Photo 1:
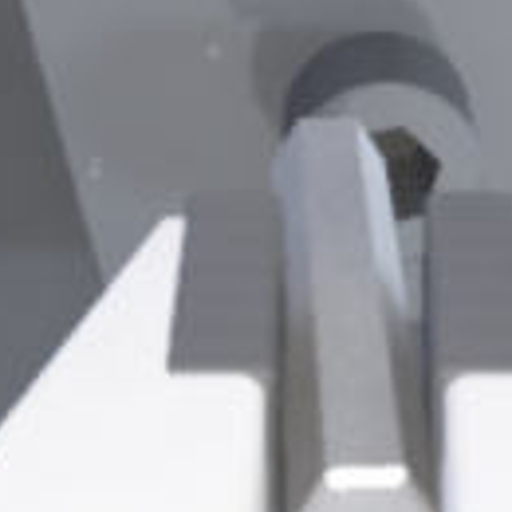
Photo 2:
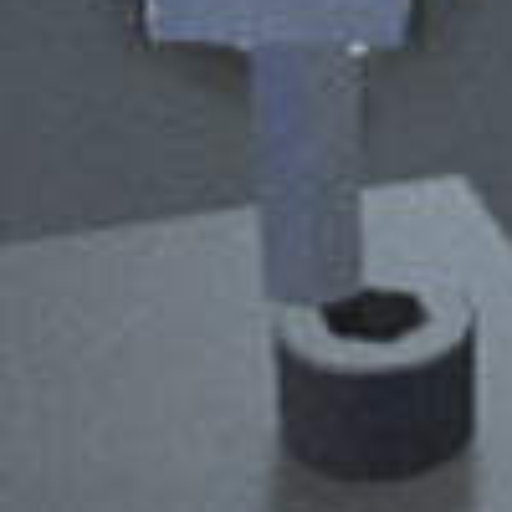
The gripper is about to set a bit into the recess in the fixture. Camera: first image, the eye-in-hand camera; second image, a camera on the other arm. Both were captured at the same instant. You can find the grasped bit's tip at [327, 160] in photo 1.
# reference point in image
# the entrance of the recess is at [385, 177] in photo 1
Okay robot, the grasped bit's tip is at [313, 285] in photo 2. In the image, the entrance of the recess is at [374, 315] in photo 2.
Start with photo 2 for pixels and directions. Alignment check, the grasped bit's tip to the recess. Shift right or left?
right
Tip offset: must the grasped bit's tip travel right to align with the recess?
yes
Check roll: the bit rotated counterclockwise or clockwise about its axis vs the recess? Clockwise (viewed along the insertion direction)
clockwise
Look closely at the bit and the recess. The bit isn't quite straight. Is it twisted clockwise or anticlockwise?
clockwise
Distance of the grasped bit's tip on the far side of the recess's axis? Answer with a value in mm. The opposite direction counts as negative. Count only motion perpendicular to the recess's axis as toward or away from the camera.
-4.8
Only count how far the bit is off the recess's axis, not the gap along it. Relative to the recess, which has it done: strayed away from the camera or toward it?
toward
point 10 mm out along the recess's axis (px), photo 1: [395, 244]
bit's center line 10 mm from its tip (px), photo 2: [308, 163]
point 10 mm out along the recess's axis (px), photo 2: [371, 199]
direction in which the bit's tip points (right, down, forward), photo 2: [-0.02, 0.89, 0.45]
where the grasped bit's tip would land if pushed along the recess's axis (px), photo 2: [316, 351]
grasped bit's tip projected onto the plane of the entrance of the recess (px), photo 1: [324, 125]
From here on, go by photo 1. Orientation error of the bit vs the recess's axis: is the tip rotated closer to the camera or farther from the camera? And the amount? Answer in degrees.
0.0°
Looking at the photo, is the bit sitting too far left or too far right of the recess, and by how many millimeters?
Too far left, 4.2 mm
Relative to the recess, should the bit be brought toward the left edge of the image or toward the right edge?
It should be brought toward the right edge.
